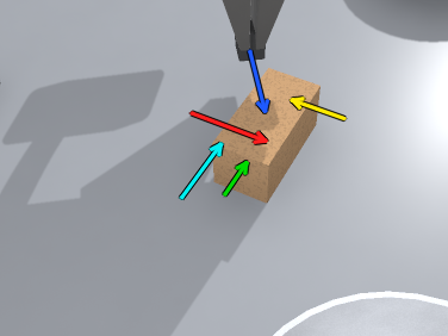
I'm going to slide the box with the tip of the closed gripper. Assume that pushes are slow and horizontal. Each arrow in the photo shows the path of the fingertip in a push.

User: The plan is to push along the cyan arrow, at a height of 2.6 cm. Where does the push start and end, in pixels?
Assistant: From [181, 197] to [220, 144]

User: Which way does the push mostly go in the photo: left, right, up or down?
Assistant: up

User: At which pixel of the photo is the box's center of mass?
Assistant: [267, 133]

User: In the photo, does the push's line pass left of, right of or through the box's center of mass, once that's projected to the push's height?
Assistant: Left of it

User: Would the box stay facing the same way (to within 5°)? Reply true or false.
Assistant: false
